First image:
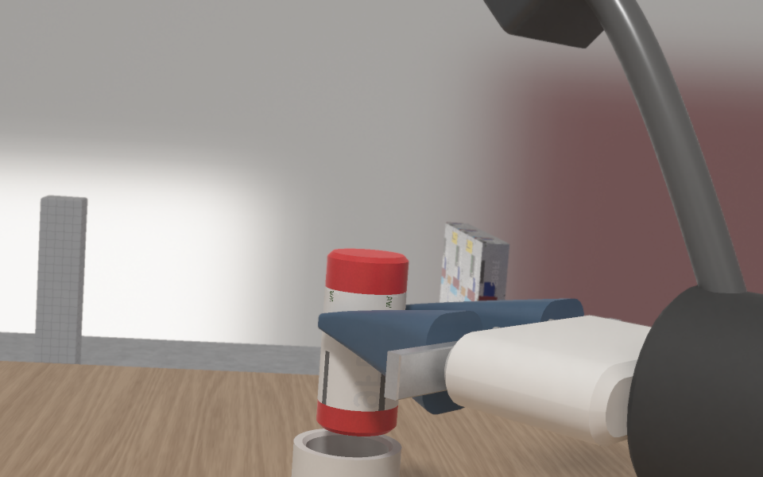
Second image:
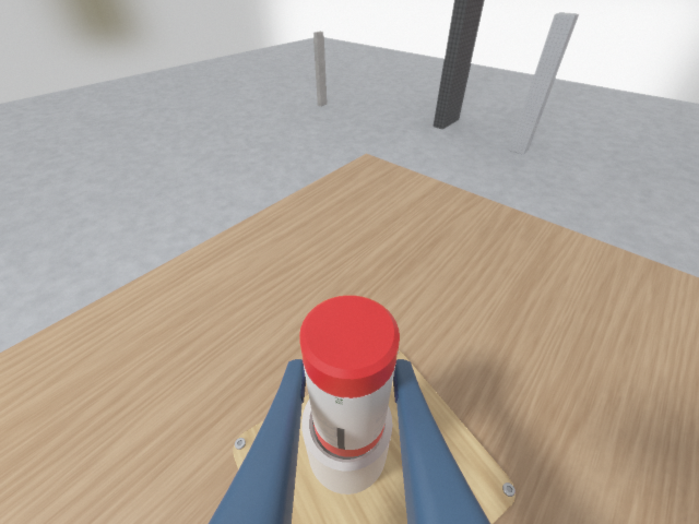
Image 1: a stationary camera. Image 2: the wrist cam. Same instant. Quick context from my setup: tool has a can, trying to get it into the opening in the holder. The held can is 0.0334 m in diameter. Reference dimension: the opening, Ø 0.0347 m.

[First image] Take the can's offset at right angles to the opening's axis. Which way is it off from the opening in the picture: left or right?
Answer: Right

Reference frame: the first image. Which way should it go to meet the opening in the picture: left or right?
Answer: Left

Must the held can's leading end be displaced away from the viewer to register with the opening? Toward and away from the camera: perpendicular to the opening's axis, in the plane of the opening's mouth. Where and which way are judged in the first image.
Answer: yes
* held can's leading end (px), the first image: (356, 426)
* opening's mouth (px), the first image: (347, 443)
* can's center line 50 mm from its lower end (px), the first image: (364, 307)
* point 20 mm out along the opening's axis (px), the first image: (351, 396)
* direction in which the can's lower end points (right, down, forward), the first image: [-0.07, 0.99, 0.10]
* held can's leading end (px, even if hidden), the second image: (349, 419)
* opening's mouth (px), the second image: (347, 420)
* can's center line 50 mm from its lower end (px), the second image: (349, 364)
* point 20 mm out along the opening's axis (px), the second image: (346, 402)
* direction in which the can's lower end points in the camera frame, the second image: [0.00, 0.73, 0.68]
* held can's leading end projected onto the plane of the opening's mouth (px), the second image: (349, 426)
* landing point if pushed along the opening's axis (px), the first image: (354, 444)
